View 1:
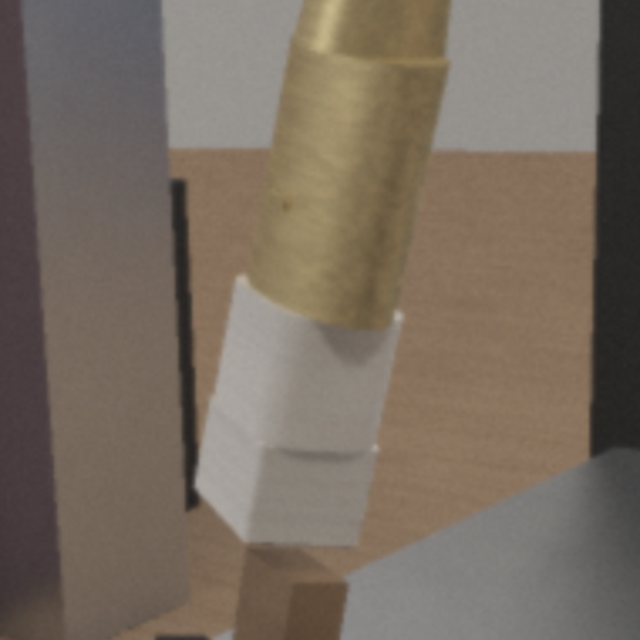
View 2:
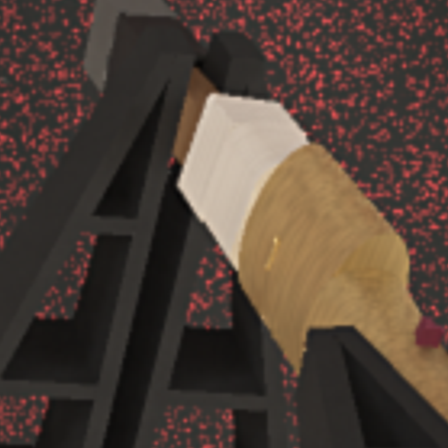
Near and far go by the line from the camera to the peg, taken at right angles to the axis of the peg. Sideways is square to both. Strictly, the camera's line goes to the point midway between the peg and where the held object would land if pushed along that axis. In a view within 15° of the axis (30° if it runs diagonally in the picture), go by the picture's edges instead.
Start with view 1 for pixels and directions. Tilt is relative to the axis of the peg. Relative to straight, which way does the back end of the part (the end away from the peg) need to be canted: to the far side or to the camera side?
Far side
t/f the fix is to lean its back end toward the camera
false
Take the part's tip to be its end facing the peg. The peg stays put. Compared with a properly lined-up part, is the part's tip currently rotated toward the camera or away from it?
The tip is rotated 3.0° away from the camera.
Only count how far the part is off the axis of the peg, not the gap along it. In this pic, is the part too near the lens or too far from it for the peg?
Too far
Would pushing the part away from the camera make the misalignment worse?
Yes
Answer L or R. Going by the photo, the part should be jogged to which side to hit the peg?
R
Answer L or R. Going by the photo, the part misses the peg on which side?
L
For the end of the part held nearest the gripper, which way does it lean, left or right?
right
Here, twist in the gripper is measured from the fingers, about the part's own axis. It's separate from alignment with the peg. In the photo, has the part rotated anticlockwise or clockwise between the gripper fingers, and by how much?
It has rotated 9.1° clockwise between the fingers.
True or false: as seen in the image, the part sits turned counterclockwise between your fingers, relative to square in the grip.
False
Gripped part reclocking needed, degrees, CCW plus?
+9.1°
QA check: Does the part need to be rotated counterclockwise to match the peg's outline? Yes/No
Yes
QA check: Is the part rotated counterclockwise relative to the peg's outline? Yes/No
No
